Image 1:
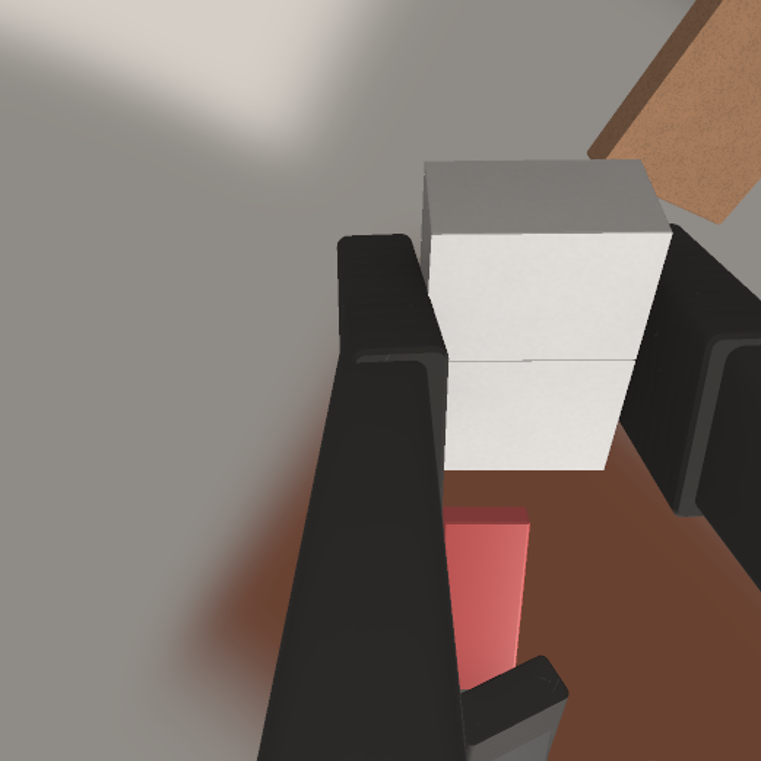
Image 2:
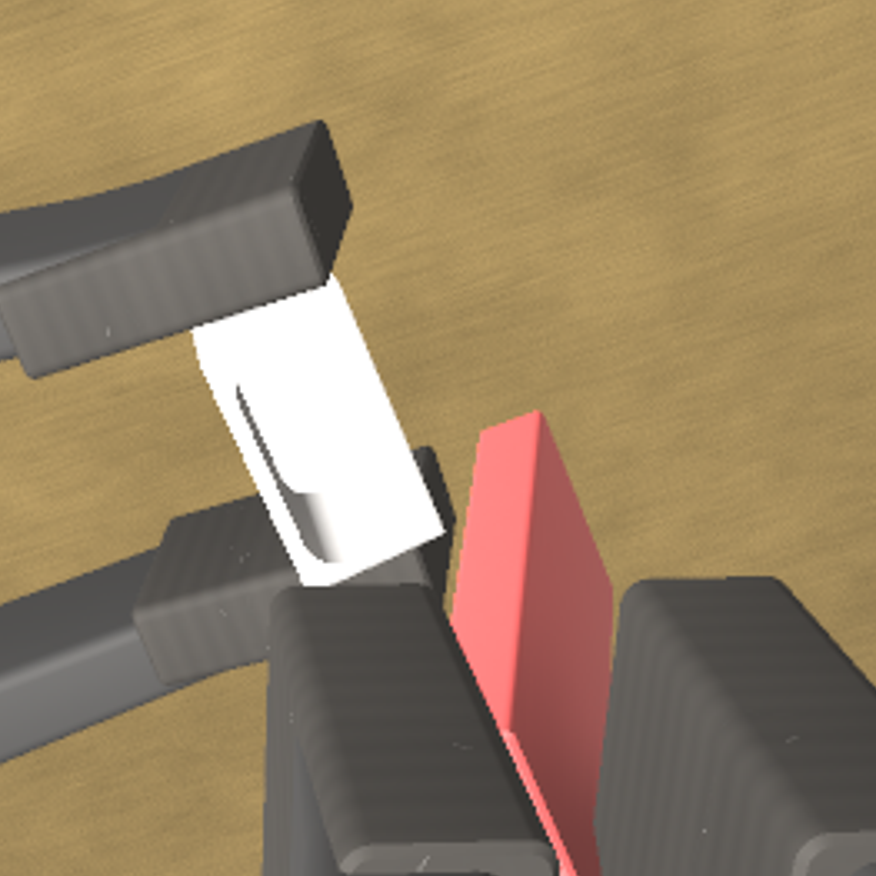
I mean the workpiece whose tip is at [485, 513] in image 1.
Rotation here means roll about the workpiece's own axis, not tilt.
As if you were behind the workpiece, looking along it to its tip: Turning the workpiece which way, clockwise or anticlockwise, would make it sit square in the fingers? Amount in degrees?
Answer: 27° clockwise
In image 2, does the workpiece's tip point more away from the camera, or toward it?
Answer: away
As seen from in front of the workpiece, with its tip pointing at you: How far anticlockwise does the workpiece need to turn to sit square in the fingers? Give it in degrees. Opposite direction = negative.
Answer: 27
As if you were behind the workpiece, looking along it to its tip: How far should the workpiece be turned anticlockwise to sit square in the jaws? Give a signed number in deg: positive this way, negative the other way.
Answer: -27
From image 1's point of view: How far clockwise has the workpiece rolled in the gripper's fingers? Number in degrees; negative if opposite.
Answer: 27
